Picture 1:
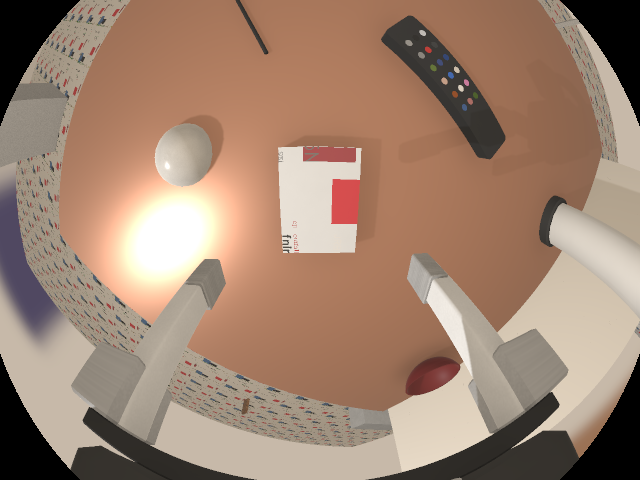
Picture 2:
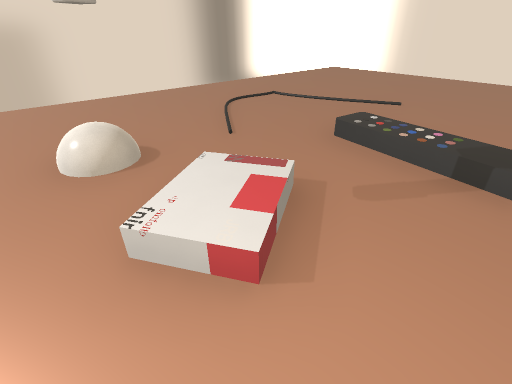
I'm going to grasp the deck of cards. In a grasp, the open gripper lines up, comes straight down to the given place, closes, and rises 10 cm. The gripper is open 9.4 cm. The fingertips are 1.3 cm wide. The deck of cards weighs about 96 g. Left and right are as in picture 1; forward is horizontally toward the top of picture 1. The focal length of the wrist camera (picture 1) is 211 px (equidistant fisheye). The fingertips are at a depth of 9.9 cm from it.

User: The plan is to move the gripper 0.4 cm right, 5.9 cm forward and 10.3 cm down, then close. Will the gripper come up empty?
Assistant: No

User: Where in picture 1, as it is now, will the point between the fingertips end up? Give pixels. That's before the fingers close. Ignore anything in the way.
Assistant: (319, 146)

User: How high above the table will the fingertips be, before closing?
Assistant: 0.5 cm
